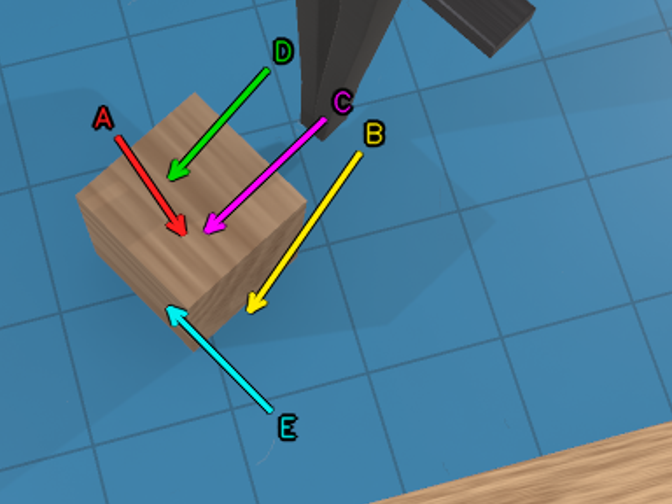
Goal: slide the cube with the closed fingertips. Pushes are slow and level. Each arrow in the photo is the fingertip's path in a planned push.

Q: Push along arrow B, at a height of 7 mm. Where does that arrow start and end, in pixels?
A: From (359, 153) to (250, 310)

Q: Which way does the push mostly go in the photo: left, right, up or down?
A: down

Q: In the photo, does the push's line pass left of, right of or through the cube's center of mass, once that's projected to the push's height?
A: Right of it

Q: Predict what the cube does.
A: It slides, and turns clockwise by about 40° (seen from above).
